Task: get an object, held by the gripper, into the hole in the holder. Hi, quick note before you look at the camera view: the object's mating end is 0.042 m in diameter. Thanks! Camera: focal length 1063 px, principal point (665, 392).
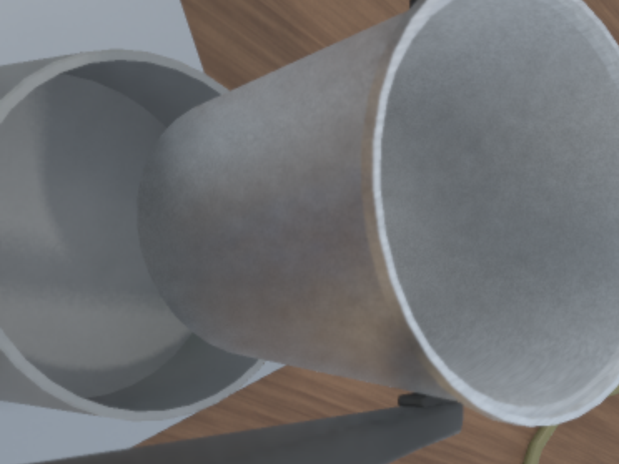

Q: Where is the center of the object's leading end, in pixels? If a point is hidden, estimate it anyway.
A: (259, 229)
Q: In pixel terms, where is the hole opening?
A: (156, 239)
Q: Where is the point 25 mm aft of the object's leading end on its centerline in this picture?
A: (364, 219)
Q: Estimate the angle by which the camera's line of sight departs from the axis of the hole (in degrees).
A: 32.6
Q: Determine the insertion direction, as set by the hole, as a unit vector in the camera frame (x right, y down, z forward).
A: [-0.85, -0.08, 0.52]
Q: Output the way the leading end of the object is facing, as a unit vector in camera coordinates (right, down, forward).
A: [-0.84, -0.02, 0.54]
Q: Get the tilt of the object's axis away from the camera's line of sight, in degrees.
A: 37.0
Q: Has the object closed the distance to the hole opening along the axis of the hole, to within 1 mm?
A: No
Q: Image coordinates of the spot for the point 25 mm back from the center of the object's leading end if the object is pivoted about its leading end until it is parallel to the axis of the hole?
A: (365, 229)
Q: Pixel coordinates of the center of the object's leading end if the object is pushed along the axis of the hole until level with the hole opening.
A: (213, 229)
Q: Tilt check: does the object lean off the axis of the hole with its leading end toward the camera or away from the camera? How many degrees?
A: 0.4° away
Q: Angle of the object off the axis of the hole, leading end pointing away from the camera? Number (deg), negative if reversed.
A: 0.4
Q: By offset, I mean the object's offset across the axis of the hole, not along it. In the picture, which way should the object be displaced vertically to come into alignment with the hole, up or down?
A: Down
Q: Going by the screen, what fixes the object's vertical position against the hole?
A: Bring it lower
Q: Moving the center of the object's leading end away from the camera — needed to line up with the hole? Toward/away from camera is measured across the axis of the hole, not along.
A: No
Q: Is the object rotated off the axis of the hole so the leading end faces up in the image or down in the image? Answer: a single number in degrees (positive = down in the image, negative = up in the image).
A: 3.3
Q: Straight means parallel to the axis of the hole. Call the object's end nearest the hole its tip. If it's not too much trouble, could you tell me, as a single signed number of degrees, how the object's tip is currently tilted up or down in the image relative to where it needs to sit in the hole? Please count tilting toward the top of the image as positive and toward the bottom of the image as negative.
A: -3.3°
